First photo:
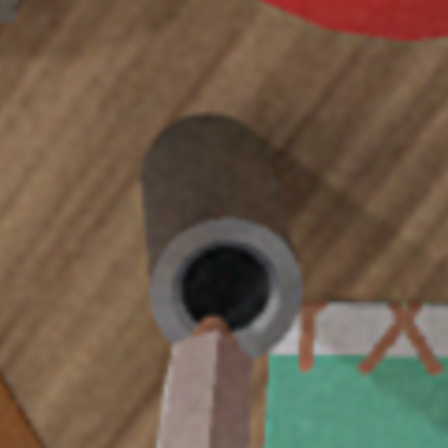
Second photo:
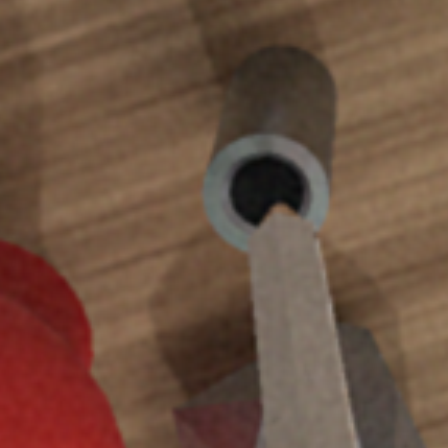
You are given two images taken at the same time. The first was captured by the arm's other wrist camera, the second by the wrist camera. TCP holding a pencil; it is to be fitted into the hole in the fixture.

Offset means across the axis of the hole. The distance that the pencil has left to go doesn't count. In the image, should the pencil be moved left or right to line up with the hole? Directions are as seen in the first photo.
Right
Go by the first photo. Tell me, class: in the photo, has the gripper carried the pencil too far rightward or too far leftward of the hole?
It has carried it too far leftward.
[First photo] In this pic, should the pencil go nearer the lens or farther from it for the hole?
Nearer
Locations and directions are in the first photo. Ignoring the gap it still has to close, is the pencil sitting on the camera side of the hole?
No
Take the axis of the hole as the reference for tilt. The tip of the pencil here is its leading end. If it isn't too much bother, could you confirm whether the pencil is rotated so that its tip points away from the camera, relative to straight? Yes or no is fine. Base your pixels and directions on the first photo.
No
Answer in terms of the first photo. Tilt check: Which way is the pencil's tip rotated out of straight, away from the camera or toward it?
The tip is rotated 2° toward the camera.
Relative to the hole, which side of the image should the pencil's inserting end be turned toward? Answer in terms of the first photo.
Left
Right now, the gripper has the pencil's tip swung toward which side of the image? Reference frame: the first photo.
Right
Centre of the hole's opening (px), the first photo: [226, 292]
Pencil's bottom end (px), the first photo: [214, 315]
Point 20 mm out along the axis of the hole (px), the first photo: [237, 359]
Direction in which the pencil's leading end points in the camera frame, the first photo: [0.08, -0.50, 0.86]
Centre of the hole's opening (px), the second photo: [266, 195]
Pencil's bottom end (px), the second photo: [279, 204]
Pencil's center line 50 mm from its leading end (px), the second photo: [302, 372]
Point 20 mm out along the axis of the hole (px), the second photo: [256, 252]
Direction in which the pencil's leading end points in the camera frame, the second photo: [-0.10, -0.45, 0.89]
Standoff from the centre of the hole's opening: 3.7 mm
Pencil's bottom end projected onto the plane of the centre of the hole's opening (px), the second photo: [280, 195]
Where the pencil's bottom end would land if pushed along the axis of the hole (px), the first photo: [212, 303]
